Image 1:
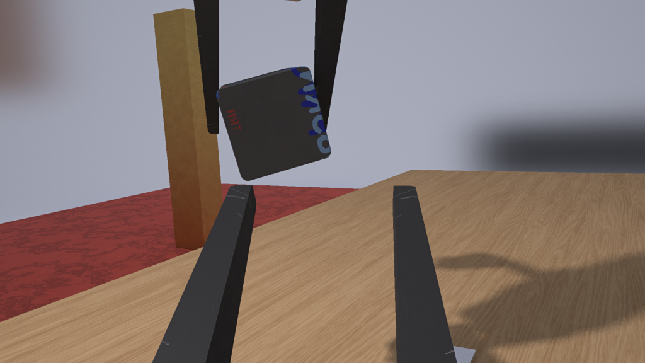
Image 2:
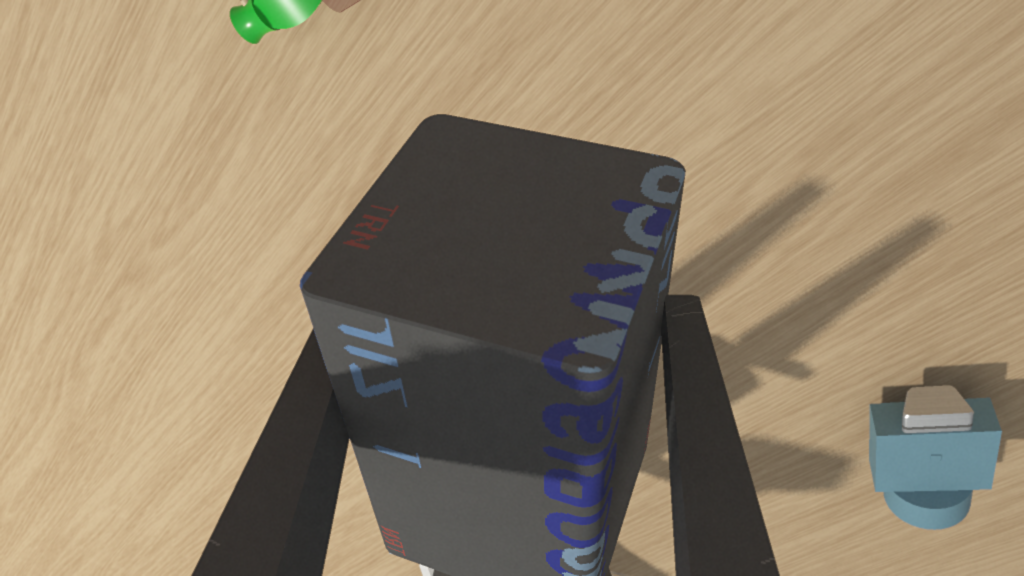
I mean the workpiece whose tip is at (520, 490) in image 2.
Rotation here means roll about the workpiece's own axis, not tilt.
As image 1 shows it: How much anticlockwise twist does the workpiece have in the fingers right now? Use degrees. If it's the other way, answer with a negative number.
17

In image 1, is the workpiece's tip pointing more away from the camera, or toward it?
toward

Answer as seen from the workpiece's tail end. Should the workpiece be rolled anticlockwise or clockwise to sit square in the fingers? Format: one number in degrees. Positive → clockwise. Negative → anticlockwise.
-17

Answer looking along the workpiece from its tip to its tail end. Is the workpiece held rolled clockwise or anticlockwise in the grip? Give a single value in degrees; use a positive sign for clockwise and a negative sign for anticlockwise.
-17
